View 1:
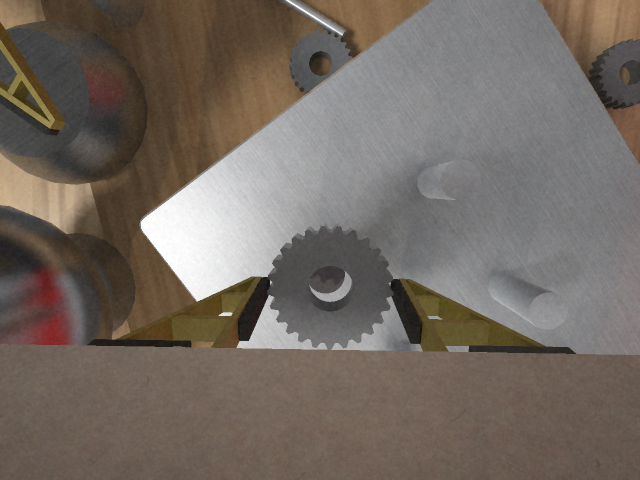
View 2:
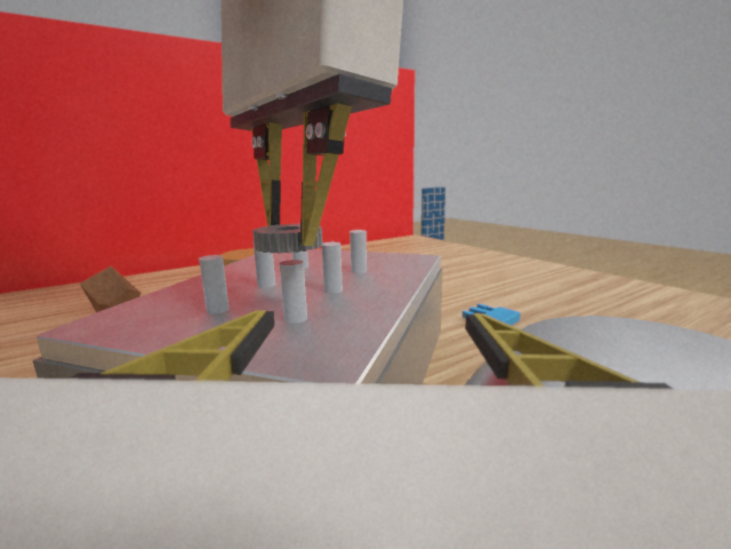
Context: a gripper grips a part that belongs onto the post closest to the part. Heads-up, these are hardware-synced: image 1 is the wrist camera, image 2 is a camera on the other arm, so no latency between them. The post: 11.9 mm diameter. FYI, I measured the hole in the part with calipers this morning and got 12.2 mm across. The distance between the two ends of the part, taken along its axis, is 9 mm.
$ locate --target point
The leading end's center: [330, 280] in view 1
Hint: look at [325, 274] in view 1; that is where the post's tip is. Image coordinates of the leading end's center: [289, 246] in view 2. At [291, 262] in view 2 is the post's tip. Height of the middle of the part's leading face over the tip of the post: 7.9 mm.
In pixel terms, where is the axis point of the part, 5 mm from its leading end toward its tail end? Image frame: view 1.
[330, 285]

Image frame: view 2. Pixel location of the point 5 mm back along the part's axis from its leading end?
[288, 236]

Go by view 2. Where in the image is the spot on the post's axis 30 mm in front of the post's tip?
[286, 201]

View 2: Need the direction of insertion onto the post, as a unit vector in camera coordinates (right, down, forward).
[0.02, 0.96, 0.27]

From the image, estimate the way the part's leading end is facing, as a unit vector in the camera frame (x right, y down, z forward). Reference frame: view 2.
[0.02, 0.96, 0.27]

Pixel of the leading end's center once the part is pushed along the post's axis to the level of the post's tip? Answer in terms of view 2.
[290, 261]

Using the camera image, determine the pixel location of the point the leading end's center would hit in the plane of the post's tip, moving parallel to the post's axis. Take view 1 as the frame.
[330, 274]

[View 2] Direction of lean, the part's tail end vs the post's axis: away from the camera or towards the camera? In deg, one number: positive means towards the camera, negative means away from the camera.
0

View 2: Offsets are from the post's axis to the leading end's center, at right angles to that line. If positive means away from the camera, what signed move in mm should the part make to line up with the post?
-1.3 mm

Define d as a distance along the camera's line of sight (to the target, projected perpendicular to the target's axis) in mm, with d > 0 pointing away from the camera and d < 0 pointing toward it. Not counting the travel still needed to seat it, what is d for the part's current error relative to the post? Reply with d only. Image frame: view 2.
1.3

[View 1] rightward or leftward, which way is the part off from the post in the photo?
rightward

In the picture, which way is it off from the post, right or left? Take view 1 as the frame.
right
